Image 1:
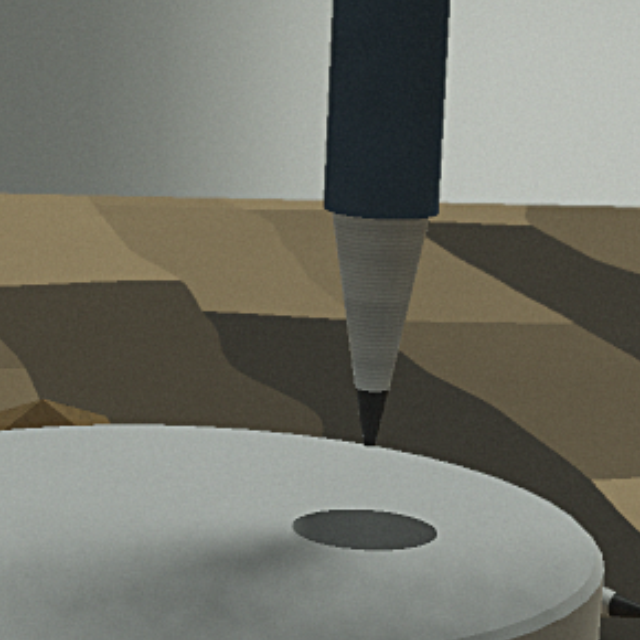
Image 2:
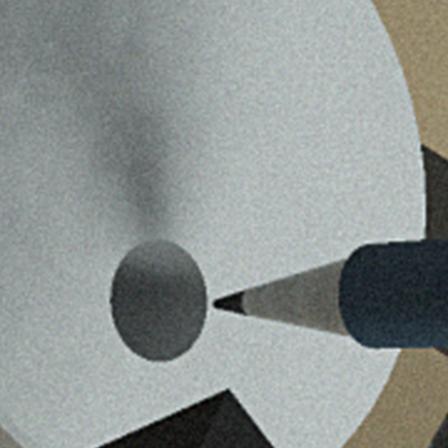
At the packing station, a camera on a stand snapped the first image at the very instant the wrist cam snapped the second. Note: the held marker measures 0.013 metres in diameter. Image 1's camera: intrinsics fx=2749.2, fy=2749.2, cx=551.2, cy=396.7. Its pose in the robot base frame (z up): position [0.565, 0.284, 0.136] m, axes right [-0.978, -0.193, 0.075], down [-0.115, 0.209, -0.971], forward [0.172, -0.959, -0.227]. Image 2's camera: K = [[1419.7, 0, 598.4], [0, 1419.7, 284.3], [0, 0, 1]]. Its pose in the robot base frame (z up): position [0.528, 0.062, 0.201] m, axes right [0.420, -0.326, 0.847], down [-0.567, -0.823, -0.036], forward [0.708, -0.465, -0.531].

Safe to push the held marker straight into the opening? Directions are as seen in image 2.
Yes. It's lined up and straight, so guide it straight in.
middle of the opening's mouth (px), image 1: [364, 529]
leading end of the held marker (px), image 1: [369, 445]
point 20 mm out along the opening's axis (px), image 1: [375, 358]
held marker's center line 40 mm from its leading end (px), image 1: [386, 95]
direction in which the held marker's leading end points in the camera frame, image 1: [-0.06, 0.97, 0.22]
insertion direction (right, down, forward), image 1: [-0.07, 0.97, 0.23]
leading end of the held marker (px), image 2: [215, 304]
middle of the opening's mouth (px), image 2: [160, 300]
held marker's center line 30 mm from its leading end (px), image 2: [391, 295]
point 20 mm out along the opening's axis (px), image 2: [267, 296]
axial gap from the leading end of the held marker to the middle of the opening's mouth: 10 mm
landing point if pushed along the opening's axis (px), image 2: [166, 306]
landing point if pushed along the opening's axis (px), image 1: [364, 526]
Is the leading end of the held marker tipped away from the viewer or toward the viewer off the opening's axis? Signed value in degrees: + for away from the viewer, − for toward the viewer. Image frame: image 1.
0
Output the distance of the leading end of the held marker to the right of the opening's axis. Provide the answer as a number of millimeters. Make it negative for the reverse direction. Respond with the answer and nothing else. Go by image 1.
0
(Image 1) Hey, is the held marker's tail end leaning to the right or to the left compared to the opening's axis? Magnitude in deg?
left, 1°
